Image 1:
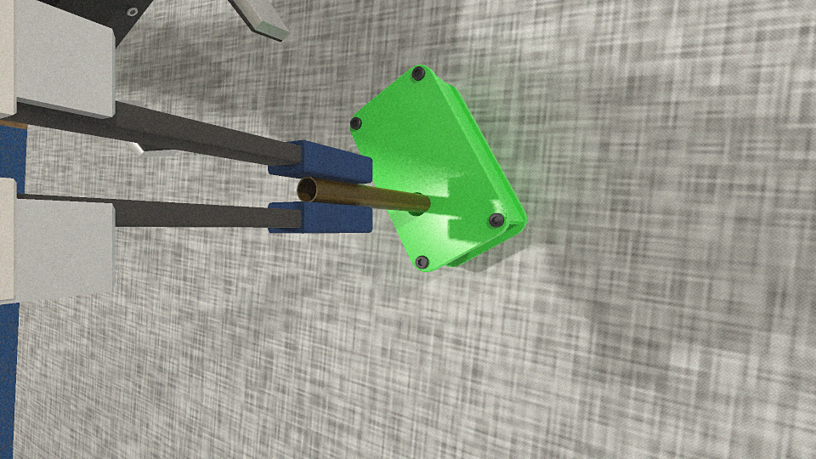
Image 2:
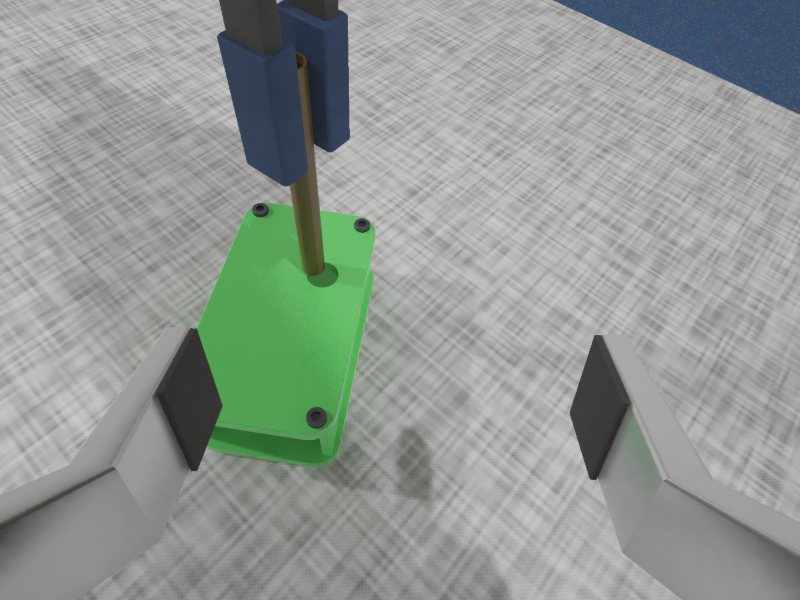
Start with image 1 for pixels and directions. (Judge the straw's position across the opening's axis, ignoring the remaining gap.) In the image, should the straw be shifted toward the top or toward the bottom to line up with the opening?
Toward the bottom

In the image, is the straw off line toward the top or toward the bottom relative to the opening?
Toward the top

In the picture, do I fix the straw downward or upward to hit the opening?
Fix it downward in the picture.

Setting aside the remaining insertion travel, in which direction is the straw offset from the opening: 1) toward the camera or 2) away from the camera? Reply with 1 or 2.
1

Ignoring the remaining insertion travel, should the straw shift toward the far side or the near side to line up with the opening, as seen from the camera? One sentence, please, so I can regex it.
It should shift toward the far side.

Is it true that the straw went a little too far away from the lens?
No
